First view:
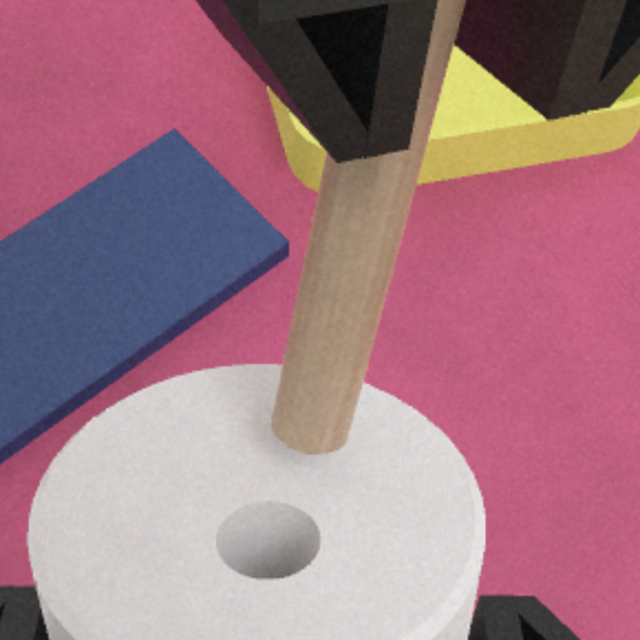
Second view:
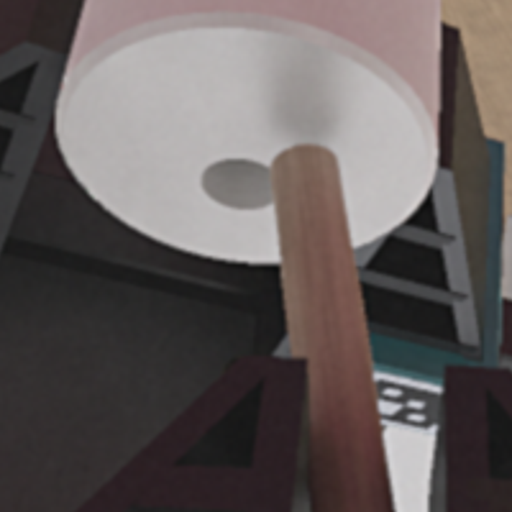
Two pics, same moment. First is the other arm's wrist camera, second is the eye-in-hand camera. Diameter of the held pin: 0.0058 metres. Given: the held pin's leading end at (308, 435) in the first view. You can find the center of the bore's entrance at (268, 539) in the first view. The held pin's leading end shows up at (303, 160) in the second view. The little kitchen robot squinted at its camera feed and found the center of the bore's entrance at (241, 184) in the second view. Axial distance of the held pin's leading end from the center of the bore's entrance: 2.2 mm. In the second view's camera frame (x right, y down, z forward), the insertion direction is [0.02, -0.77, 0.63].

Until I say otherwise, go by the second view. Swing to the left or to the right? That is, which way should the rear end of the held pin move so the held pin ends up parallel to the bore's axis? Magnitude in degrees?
Left, 11°

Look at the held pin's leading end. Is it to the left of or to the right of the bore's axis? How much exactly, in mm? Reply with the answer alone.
Right, 5.0 mm

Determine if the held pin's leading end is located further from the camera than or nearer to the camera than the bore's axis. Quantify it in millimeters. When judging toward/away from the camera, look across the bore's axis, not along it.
Nearer, 7.1 mm

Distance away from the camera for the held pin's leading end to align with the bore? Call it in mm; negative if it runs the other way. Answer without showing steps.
7.1
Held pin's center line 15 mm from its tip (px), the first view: (350, 257)
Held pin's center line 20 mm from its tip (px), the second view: (332, 364)
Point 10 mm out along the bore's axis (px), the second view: (228, 277)
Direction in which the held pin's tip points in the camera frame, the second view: [-0.17, -0.77, 0.62]
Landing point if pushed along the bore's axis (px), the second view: (305, 140)
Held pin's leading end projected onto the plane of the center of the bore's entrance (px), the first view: (307, 457)

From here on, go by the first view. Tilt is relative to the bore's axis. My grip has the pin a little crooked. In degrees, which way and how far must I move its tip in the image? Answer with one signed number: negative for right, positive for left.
-10°
